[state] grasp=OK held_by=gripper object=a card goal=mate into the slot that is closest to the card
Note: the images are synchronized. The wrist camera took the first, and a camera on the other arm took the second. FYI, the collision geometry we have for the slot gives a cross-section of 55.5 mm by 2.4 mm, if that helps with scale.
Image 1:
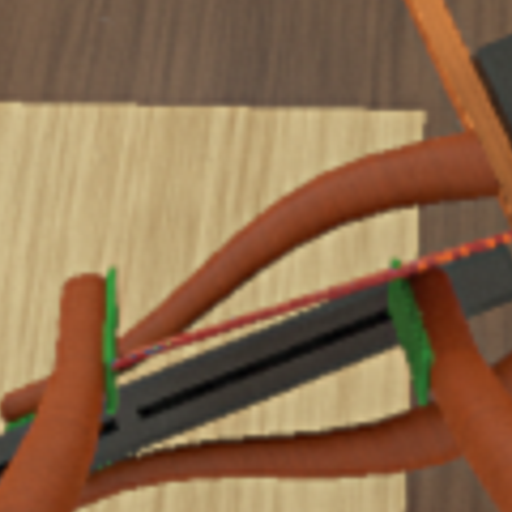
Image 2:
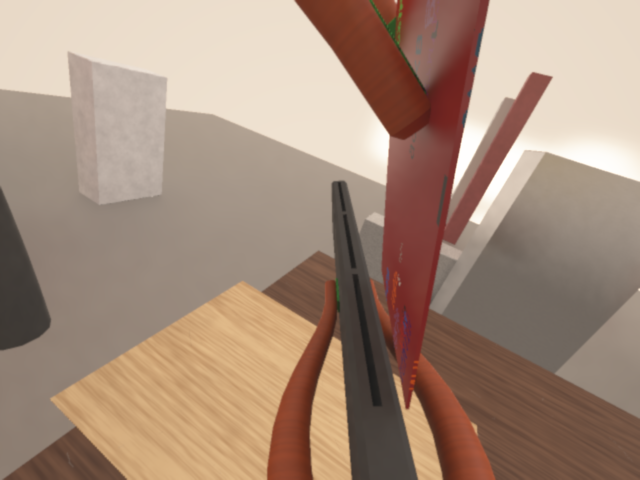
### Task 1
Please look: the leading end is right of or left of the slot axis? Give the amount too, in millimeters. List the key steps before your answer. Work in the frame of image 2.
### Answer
Leading end at (391, 322), slot at (363, 323)
Gap along the axis ≈ 2.9 mm
Pushed straight in, it lands at (391, 329)
Its miss has a component of 27.9 px right
Scale that way ≈ 3.07 px/mm
Offset = 27.9 / 3.07 = 9.1 mm
=> Right, 9.1 mm

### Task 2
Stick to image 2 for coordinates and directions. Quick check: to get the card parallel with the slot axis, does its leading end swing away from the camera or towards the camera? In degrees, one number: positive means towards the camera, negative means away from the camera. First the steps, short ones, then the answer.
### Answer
Leading end at (391, 322)
50 mm back along its center line: (406, 175)
If it were straight, that would be at (409, 171)
The difference has a component of 4.1 px towards the camera
At about 1.31 px/mm, that's 4.1 / 1.31 = 3.1 mm
Its tail end leans asin(3.1 / 50) = 4° that way, so its leading end points away from the camera
=> +4

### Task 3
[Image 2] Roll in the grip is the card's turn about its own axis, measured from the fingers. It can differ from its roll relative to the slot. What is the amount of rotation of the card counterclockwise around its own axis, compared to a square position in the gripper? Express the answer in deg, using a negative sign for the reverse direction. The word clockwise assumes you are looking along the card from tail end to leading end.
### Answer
+16

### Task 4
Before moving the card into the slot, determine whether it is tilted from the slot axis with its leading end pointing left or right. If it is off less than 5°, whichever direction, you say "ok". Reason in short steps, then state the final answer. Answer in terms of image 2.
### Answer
Leading end at (391, 322)
50 mm back along its center line: (406, 175)
If it were straight, that would be at (409, 171)
The difference has a component of 3.7 px left
At about 4.47 px/mm, that's 3.7 / 4.47 = 0.8 mm
Its tail end leans asin(0.8 / 50) = 1° that way, so its leading end points right
=> ok

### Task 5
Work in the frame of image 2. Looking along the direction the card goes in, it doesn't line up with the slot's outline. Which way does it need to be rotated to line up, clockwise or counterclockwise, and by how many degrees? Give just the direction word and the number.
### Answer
counterclockwise 4
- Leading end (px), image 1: (274, 307)
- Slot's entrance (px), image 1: (279, 358)
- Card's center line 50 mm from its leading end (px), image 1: (304, 300)
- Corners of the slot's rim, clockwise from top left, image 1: (135, 408), (417, 295), (423, 307), (140, 421)
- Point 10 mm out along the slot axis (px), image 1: (280, 359)
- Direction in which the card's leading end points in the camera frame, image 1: [0.03, 0.20, 0.98]
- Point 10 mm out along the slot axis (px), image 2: (364, 301)
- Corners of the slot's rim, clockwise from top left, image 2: (352, 274), (357, 274), (382, 406), (372, 406)
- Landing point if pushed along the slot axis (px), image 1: (273, 307)

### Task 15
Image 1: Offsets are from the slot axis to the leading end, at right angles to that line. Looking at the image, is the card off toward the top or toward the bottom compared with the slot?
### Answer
It's off toward the top of the image.
